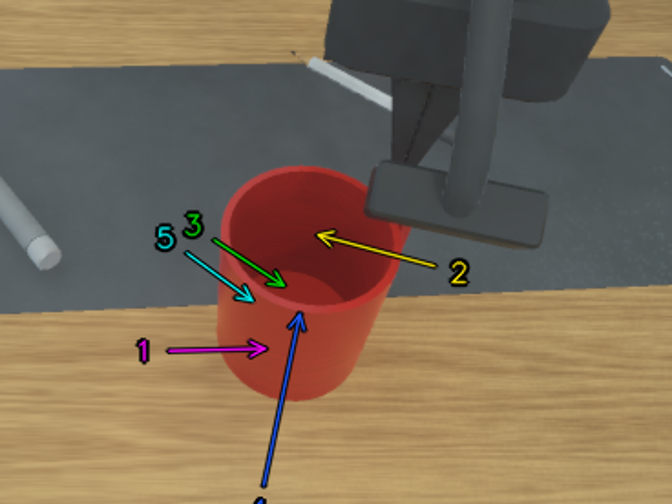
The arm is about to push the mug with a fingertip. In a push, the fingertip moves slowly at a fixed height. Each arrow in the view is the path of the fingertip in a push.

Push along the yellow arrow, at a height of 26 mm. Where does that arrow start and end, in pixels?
From [434, 266] to [318, 235]

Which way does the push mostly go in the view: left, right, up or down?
left

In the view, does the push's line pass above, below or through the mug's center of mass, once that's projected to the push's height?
Above it

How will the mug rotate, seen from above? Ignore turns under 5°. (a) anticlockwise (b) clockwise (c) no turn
a
